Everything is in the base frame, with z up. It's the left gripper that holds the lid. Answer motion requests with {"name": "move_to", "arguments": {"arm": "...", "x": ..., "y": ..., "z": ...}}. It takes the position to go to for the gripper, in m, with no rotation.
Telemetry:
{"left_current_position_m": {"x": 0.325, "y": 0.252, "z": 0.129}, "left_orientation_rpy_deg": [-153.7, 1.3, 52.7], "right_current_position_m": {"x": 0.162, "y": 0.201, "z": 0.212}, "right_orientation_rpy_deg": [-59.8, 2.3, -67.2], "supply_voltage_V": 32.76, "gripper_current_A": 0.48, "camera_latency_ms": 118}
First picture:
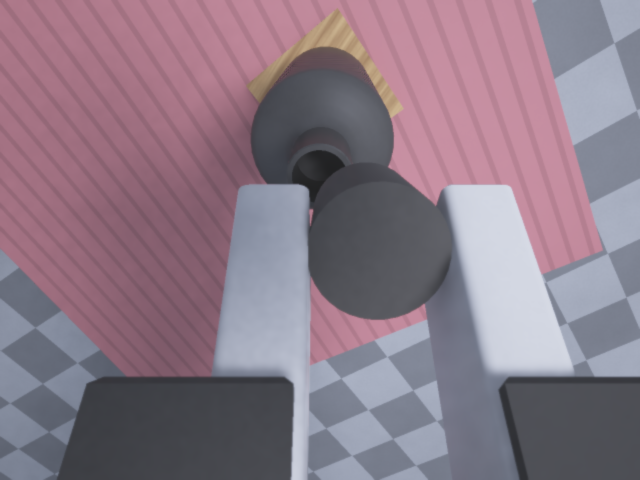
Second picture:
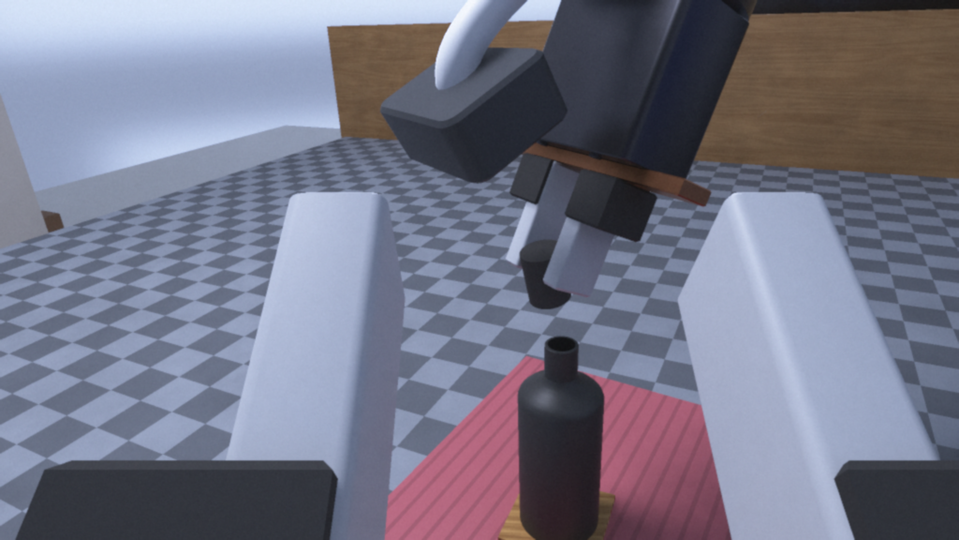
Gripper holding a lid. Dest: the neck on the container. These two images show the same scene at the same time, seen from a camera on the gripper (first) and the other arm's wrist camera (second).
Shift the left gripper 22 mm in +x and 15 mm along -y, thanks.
{"name": "move_to", "arguments": {"arm": "left", "x": 0.347, "y": 0.237, "z": 0.129}}
